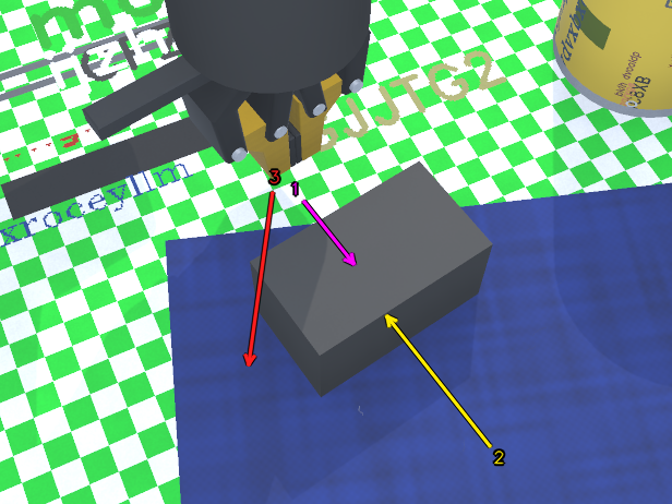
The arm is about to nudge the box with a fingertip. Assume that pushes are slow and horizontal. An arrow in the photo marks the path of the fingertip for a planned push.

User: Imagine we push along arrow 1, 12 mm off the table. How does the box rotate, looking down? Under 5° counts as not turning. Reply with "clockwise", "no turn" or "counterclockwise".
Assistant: no turn

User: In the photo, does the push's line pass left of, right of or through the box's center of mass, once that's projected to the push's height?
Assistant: Through it

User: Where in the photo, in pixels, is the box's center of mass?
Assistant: (370, 278)

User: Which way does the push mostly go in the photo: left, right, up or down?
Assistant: down

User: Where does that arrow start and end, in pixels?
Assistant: From (304, 201) to (353, 263)
